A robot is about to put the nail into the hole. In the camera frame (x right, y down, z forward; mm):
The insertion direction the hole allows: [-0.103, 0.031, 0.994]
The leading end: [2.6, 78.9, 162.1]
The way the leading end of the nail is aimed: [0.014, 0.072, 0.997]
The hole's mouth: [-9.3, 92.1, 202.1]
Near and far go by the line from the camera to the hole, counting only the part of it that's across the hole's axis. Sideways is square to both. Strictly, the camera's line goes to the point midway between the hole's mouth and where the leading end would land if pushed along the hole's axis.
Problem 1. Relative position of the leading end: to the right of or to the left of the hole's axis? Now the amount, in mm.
right, 9.9 mm

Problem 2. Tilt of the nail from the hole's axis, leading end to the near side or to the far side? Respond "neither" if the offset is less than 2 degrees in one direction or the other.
far side

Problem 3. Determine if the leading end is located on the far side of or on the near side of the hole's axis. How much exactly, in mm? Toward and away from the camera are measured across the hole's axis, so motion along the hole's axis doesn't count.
near side, 10.3 mm

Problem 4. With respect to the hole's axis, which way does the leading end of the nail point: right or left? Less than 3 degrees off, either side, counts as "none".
right
